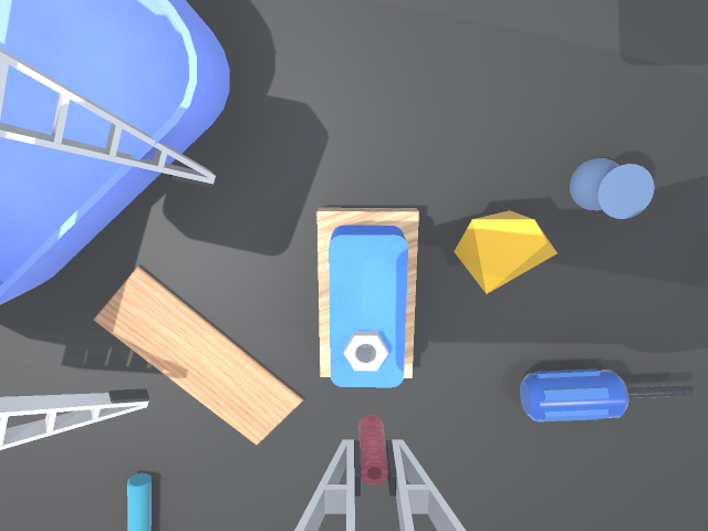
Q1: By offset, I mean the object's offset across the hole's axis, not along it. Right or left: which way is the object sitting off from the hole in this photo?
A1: right
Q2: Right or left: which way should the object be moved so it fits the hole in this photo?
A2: left
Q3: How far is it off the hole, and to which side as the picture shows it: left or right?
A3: 0.8 mm to the right
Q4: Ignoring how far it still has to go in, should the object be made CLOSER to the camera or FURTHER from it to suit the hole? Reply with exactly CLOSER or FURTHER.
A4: CLOSER
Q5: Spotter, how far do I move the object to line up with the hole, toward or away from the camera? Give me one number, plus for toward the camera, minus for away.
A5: +2.2 mm
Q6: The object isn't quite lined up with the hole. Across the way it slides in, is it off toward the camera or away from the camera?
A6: away
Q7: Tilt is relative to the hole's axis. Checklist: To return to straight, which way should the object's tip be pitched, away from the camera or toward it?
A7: The tip should be pitched 2° toward the camera.
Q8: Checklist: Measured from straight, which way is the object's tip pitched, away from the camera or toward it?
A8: The tip is pitched 2° away from the camera.
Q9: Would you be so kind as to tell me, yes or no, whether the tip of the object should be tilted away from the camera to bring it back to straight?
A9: No
